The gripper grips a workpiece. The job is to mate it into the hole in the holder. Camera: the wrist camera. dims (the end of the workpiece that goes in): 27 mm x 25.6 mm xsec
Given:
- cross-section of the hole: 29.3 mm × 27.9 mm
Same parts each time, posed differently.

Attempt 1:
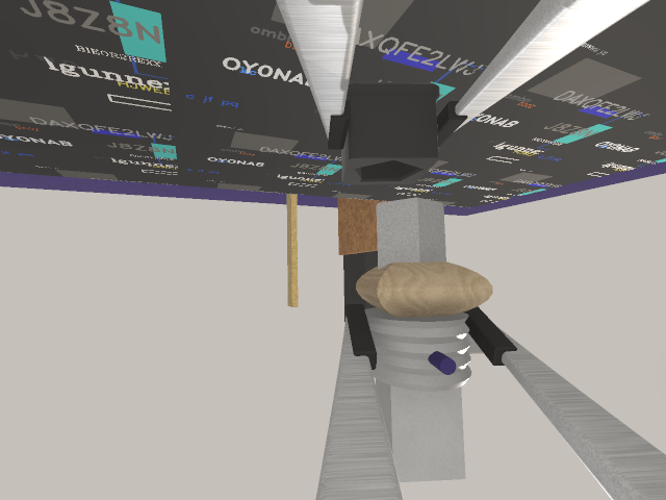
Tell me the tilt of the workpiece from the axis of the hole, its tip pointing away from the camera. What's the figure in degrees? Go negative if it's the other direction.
0

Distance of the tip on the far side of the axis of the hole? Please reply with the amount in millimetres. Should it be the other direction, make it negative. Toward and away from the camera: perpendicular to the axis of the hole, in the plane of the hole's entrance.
-10.8

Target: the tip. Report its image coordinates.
(407,205)

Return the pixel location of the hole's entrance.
(385,172)

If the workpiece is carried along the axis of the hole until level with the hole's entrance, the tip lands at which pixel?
(405,163)

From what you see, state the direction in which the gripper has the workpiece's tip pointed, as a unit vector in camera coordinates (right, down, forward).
[-0.02, -1.00, 0.08]

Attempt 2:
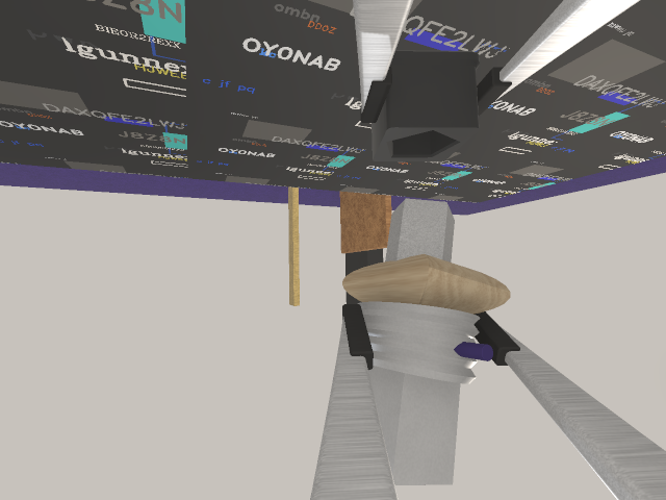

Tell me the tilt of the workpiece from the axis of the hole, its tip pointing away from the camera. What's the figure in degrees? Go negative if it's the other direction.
12

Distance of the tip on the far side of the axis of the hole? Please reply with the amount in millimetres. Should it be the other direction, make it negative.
-0.8

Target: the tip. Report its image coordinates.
(423,210)

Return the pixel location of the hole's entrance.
(420,146)

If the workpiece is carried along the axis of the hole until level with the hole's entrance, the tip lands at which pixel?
(421,145)

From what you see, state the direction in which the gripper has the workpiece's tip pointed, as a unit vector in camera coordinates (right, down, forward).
[0.17, -0.95, 0.24]

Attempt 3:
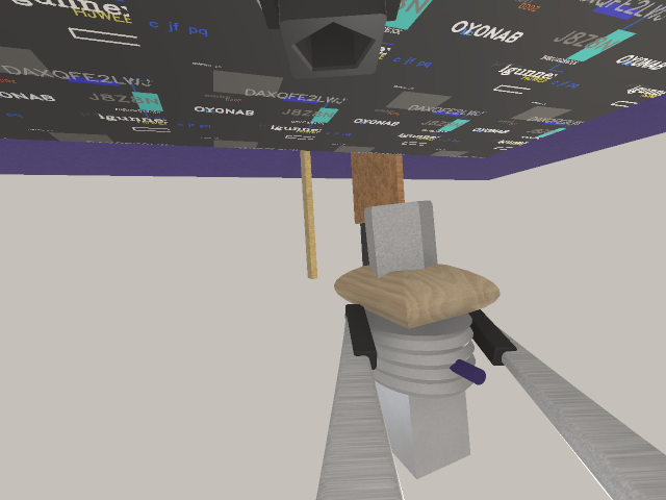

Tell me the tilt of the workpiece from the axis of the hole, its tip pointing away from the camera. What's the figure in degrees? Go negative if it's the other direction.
-6

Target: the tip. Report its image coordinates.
(396,204)

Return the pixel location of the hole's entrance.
(333,51)

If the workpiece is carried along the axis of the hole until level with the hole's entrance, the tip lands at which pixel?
(386,47)

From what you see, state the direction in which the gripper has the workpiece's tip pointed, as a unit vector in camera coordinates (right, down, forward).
[-0.11, -0.99, -0.09]

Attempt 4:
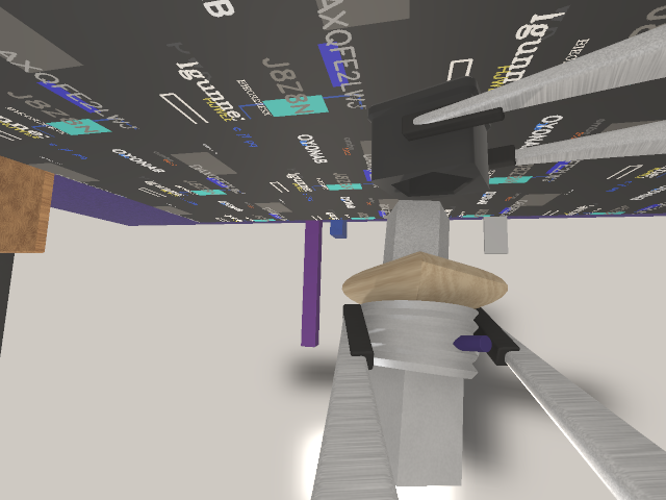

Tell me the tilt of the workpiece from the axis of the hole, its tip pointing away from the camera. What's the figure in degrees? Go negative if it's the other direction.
11

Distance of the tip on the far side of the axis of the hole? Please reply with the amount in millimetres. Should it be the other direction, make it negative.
11.3

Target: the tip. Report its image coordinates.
(418,211)

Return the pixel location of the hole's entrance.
(431,186)

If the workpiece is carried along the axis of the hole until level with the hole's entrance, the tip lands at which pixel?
(417,194)

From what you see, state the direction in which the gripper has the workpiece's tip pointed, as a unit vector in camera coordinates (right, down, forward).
[0.13, -0.95, 0.29]

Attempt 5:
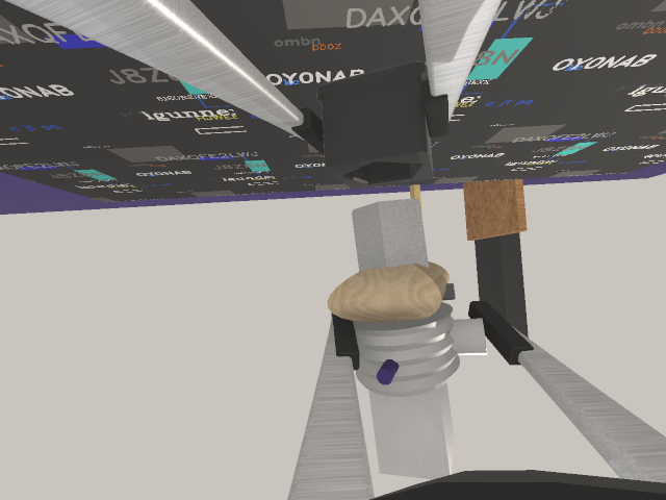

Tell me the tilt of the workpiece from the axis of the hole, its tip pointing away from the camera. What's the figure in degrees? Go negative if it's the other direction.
-3

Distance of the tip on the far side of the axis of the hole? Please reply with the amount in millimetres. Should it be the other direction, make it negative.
2.4

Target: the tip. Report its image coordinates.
(386,205)

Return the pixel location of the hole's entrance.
(383,173)

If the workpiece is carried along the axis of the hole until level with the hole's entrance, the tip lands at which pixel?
(384,175)

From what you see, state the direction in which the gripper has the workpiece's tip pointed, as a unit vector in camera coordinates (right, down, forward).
[-0.13, -0.99, 0.02]

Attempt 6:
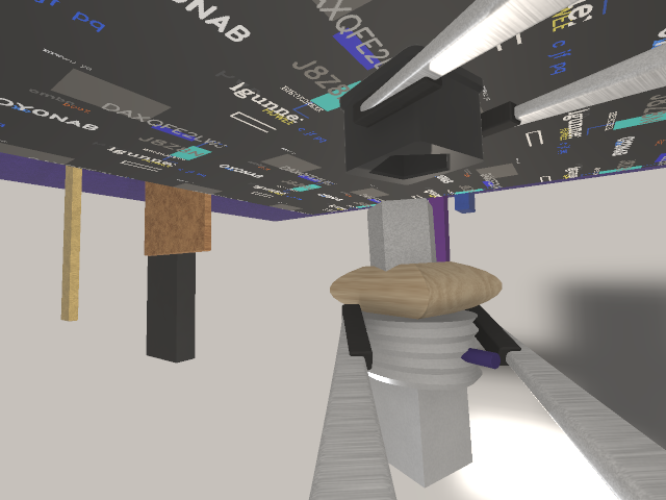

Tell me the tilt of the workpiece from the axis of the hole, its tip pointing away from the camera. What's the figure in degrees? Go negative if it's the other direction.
-1

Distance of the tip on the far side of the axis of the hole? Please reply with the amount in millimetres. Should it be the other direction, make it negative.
9.7

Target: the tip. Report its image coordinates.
(400,204)

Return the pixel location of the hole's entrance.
(411,167)

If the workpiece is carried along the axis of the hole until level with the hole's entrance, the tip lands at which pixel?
(399,175)

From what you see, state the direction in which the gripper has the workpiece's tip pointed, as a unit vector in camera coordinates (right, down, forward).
[-0.06, -1.00, 0.05]

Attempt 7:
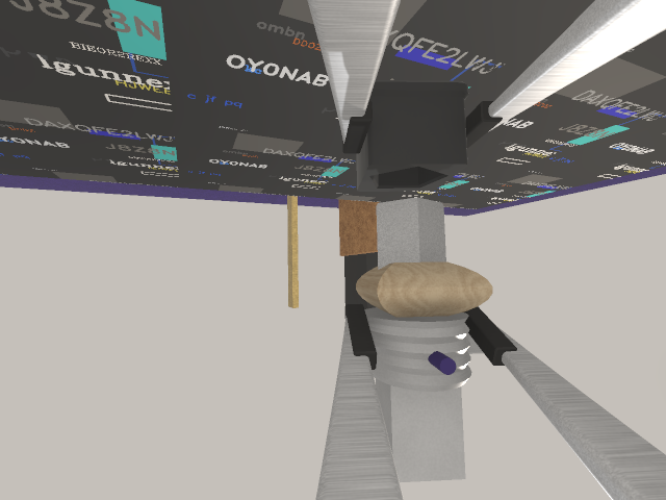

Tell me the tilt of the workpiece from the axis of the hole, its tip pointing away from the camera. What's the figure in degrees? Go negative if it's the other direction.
0

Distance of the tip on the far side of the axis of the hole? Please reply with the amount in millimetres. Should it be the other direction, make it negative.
0.0

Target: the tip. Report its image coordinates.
(407,205)

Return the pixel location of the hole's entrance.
(406,179)

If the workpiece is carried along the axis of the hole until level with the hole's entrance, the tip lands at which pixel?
(406,179)

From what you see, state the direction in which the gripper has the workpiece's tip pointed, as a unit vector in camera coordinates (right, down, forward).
[-0.02, -1.00, 0.08]

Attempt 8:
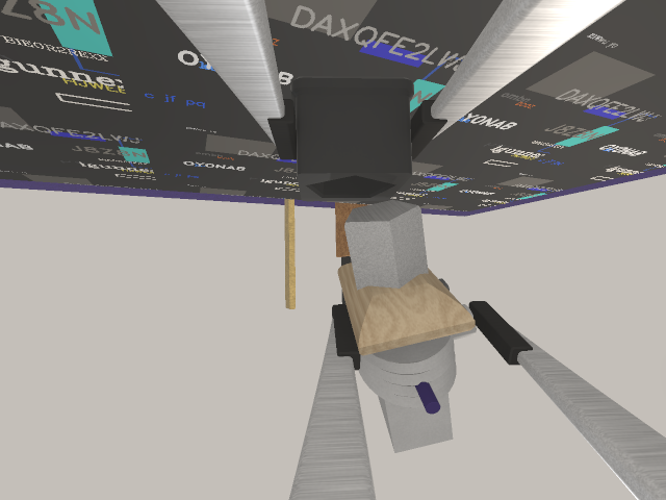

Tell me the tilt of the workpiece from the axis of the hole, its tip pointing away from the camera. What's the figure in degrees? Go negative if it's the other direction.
-27

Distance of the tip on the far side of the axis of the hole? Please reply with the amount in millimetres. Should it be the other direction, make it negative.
-1.7

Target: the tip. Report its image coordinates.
(379,210)

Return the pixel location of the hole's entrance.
(349,189)

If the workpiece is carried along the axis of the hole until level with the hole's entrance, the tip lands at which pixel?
(378,186)

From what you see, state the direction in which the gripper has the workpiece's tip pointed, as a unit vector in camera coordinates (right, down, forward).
[-0.20, -0.91, -0.36]
